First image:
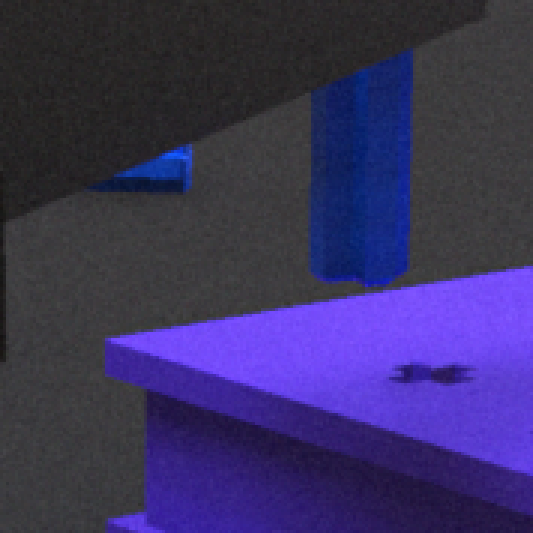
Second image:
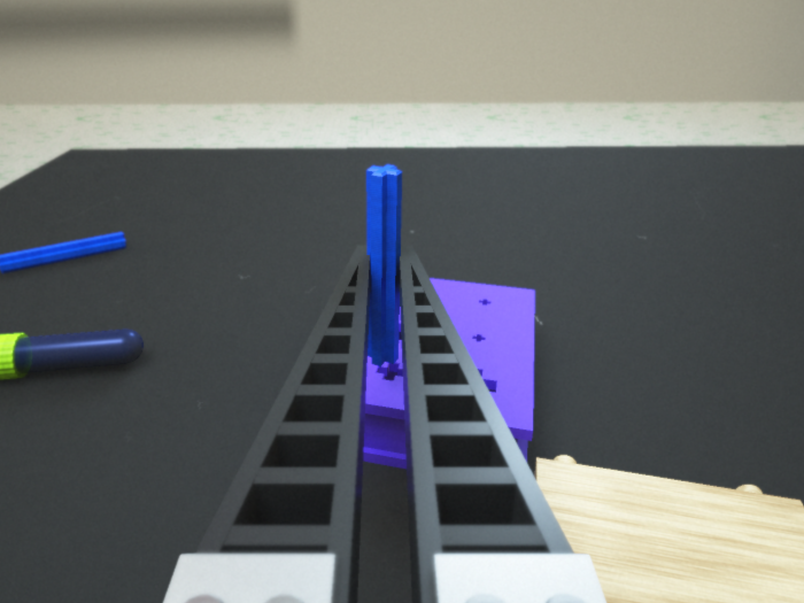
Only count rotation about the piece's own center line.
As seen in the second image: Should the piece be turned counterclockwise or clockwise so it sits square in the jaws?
counterclockwise

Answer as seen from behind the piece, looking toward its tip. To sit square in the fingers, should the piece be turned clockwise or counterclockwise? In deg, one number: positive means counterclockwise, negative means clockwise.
+26.4
